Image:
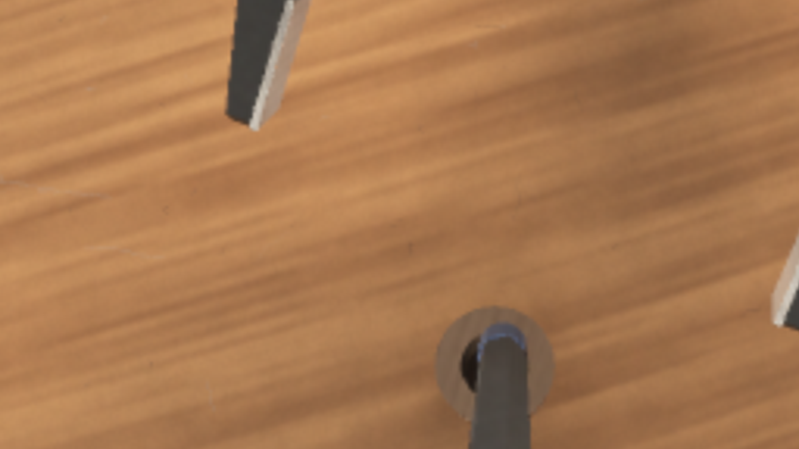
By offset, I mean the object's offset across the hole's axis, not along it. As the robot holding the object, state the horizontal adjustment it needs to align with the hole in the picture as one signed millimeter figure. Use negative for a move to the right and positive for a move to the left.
+2 mm
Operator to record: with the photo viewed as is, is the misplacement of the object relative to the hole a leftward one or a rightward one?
Rightward
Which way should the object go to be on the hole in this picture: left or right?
left
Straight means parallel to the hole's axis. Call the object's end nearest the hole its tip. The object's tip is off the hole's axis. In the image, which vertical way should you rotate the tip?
Down
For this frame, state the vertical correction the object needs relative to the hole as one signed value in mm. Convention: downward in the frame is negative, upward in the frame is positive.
-3 mm
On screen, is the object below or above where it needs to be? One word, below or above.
above
